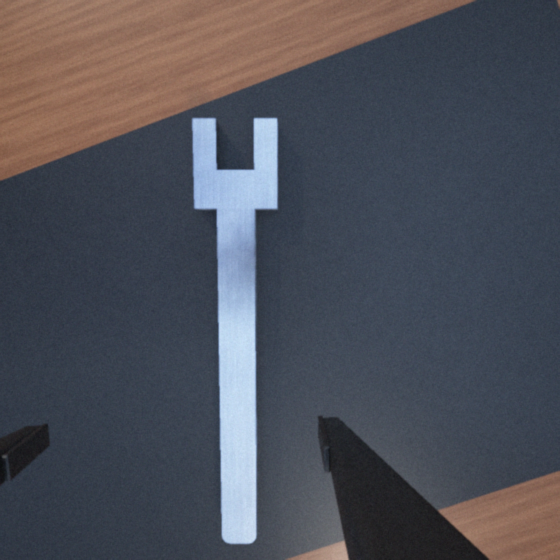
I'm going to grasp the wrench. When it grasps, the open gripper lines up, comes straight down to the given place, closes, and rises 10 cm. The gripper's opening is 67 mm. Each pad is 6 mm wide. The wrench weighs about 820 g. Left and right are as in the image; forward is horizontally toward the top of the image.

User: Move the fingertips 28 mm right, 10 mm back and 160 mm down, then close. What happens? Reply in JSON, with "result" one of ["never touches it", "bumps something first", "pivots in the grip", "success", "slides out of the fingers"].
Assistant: {"result": "bumps something first"}

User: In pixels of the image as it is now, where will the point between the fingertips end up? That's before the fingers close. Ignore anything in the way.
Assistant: [286, 324]

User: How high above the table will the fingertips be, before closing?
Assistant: 7 mm

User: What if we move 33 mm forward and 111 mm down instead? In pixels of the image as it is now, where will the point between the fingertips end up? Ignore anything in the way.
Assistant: [235, 265]

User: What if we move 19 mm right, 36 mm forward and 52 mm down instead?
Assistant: [267, 269]

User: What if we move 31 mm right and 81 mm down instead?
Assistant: [296, 342]

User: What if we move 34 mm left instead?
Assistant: [47, 431]
